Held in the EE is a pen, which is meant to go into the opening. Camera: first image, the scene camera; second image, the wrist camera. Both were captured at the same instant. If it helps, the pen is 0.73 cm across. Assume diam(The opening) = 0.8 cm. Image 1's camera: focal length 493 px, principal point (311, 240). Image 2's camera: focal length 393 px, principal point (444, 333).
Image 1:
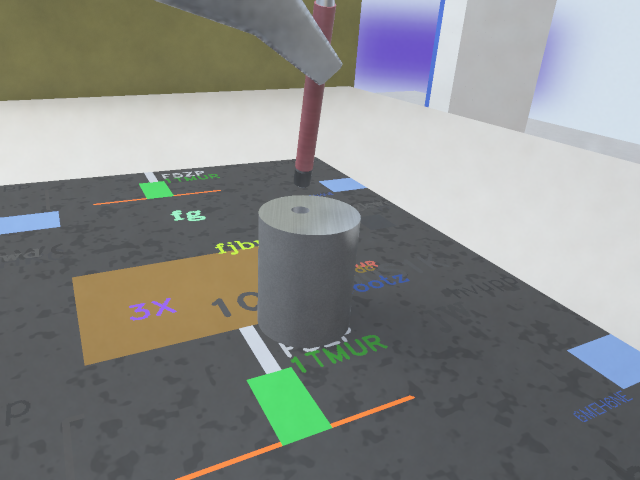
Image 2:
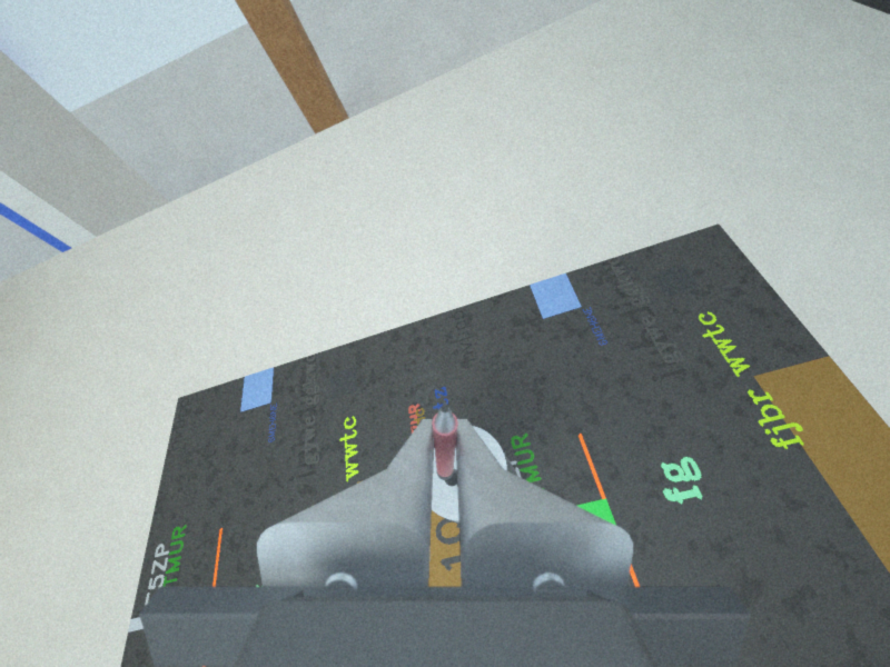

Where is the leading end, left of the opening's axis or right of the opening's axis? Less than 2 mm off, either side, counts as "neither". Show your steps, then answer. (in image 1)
Leading end at (301, 184), opening at (300, 210)
Gap along the axis ≈ 11.7 mm
Pushed straight in, it lands at (300, 209)
Its miss has a component of 0.0 px right
Scale that way ≈ 2.32 px/mm
Offset = 0.0 / 2.32 = 0.0 mm
Final answer: neither
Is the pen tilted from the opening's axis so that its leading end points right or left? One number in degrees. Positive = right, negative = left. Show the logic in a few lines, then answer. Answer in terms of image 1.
Leading end at (301, 184)
50 mm back along its center line: (316, 68)
If it were straight, that would be at (308, 58)
The difference has a component of 9.0 px right
At about 2.74 px/mm, that's 9.0 / 2.74 = 3.3 mm
Its tail end leans asin(3.3 / 50) = 4° that way, so its leading end points left
Final answer: -4
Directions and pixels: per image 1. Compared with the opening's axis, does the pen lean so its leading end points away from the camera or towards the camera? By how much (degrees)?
16° away
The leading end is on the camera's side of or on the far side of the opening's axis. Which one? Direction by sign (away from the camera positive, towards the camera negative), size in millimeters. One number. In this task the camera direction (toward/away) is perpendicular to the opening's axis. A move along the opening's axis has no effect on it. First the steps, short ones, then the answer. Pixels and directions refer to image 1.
Image 1: leading end at (301, 184), opening at (300, 210)
Image 2: leading end at (444, 472), opening at (452, 477)
Let g be the gap along the axis, d the offset away from image 1's camera, and s the offset to the right in image 1
s ≈ 0.0 mm
In image 1 it looks 10.8 mm out along the axis: 0.93 g + 0.38 d = 10.8
In image 2 it looks 3.8 mm out along the axis: 0.32 g + 0.89 d + 0.32 s = 3.8
Solving: g = 11.6 mm, d = 0.1 mm
Final answer: 0.1
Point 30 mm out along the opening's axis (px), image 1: (303, 141)
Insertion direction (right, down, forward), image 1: [-0.06, 0.90, 0.43]
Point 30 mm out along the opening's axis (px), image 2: (432, 463)
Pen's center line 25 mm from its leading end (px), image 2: (444, 459)
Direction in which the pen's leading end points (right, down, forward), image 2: [0.00, 0.50, 0.86]
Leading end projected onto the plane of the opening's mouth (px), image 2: (451, 477)
